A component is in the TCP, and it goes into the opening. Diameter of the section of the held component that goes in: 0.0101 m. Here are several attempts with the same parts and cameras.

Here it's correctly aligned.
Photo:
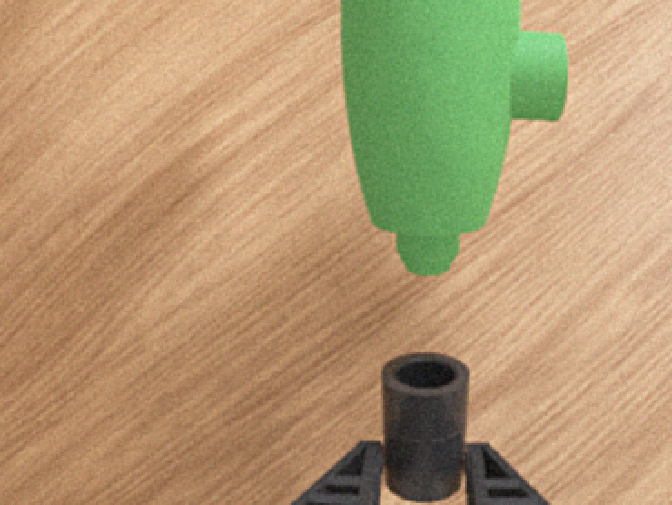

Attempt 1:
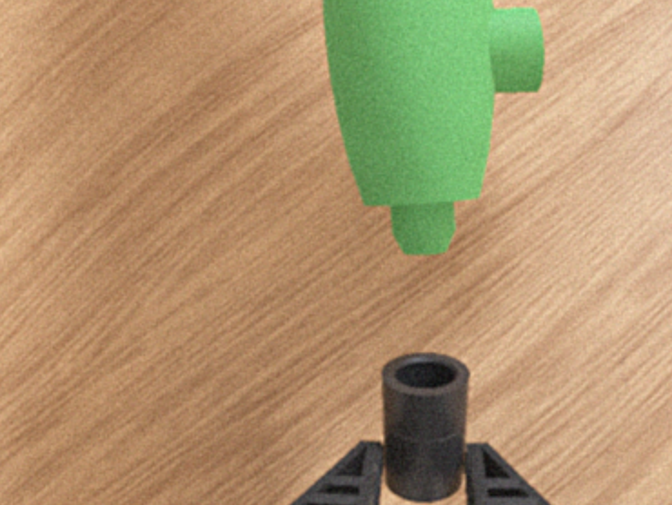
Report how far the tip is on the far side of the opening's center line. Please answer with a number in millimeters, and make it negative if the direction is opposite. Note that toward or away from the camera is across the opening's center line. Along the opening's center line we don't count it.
-1
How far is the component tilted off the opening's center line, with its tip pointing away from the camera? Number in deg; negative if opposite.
-9

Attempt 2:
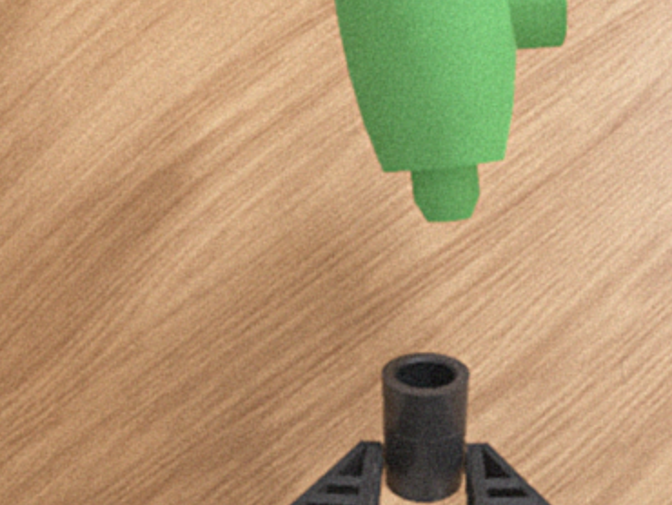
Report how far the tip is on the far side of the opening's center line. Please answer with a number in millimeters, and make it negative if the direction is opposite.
-4
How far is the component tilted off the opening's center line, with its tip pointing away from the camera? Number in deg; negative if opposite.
-6

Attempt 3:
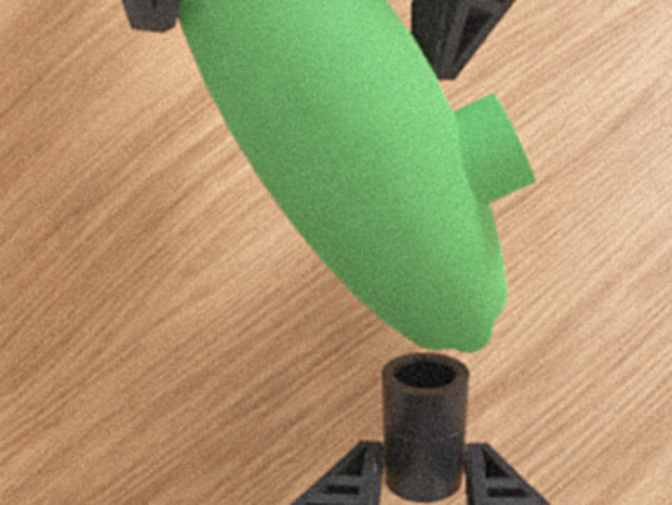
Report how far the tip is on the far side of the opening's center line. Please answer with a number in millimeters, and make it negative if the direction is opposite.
2
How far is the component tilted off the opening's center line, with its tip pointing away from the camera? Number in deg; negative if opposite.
21

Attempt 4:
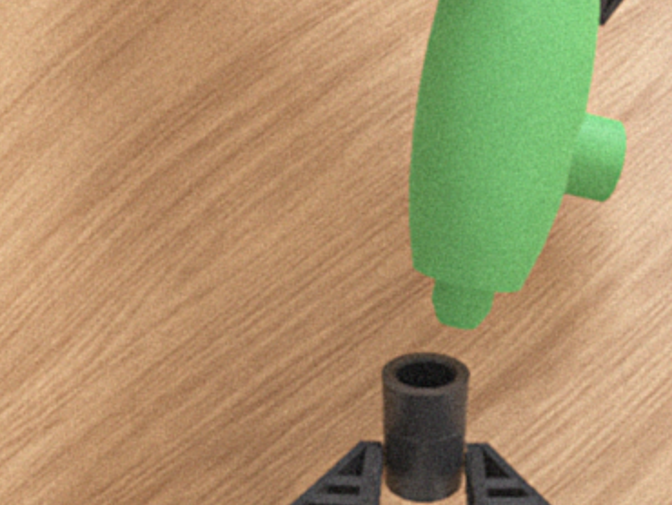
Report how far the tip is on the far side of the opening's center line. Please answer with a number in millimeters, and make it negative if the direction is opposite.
-1
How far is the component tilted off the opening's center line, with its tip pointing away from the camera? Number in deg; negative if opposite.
-8

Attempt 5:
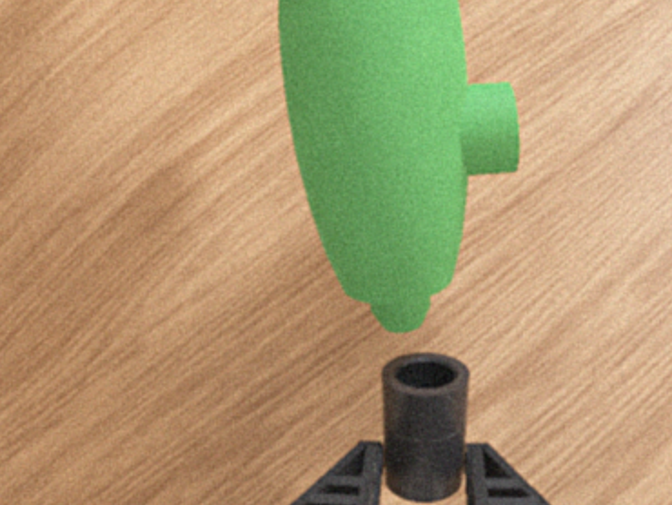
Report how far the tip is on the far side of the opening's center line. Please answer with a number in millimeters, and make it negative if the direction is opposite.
0
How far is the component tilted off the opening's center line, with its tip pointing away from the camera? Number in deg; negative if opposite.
4
